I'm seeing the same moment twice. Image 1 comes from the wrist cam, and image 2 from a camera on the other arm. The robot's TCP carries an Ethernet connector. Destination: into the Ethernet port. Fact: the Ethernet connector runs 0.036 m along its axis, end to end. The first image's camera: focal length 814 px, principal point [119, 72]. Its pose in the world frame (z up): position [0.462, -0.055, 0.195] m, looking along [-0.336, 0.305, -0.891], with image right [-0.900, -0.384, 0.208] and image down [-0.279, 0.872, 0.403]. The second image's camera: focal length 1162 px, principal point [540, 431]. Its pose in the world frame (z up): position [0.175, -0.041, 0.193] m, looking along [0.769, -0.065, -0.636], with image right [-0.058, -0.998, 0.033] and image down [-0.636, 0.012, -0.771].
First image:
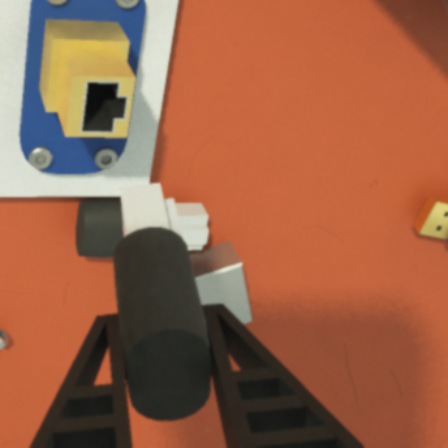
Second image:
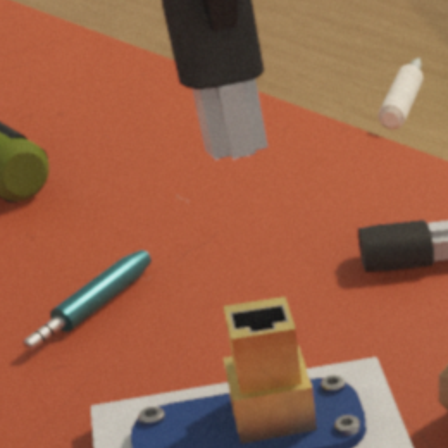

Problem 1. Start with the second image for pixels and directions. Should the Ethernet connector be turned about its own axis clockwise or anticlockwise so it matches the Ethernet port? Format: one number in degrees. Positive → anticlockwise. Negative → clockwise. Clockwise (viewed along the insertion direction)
-11
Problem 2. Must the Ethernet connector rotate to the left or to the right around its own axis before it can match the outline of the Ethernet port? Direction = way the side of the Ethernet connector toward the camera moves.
left
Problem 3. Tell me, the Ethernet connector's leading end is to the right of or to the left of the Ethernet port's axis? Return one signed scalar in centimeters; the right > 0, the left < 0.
0.05
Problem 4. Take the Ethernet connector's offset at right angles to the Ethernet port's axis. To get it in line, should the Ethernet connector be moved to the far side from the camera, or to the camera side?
To the camera side, 0.8 mm.
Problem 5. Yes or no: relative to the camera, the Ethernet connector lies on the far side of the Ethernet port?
Yes
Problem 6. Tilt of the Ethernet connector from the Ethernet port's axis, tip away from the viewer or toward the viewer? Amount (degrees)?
7° toward
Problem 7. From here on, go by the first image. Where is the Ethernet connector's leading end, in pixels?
[141, 212]
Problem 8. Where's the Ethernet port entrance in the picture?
[100, 107]
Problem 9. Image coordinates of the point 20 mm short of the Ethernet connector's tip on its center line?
[155, 292]
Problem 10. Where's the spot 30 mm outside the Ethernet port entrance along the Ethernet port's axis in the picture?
[130, 179]
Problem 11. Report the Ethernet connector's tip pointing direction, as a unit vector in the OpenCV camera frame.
[-0.08, -0.43, 0.90]
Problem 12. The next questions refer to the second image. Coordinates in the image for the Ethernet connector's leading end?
[236, 149]
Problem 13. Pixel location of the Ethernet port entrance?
[259, 317]
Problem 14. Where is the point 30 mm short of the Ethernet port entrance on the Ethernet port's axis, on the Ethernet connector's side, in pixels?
[242, 201]
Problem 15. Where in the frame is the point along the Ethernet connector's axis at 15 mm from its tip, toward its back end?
[222, 78]
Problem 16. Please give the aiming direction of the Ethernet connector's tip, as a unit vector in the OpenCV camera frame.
[0.05, 0.83, 0.55]
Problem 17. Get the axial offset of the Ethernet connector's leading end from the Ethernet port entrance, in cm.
4.18
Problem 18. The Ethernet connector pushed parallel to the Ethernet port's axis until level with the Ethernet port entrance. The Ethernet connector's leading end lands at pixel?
[260, 315]
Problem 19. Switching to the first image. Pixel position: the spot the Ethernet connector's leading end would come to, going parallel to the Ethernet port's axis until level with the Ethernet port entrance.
[96, 105]
